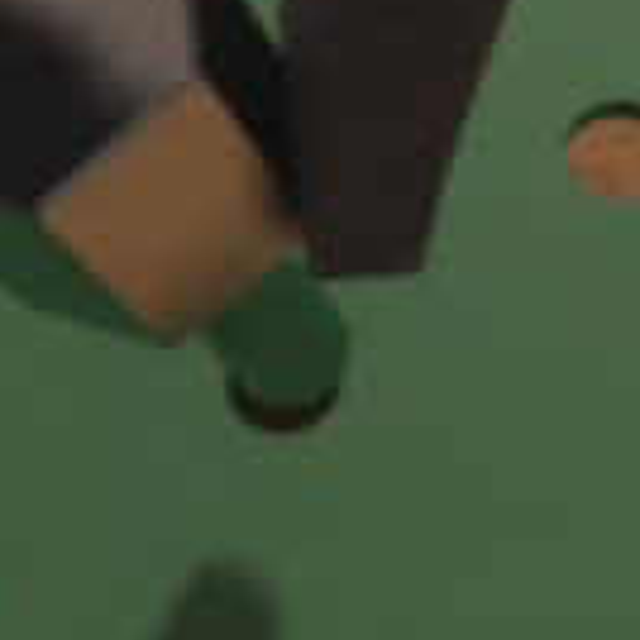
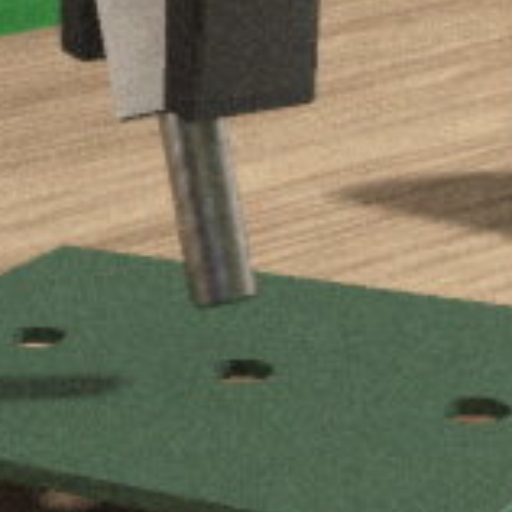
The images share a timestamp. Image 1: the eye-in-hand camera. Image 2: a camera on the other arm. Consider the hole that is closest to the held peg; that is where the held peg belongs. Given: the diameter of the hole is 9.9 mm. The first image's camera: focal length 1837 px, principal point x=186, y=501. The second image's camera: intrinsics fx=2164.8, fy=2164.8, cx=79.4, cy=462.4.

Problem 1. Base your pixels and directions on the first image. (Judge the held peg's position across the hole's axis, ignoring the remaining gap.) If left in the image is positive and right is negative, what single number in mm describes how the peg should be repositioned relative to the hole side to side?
+1 mm

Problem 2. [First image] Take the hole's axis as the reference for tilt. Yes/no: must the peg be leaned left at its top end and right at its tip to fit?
no

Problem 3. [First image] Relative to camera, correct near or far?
Far

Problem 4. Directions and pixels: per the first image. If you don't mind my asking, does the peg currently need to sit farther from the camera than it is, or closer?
farther
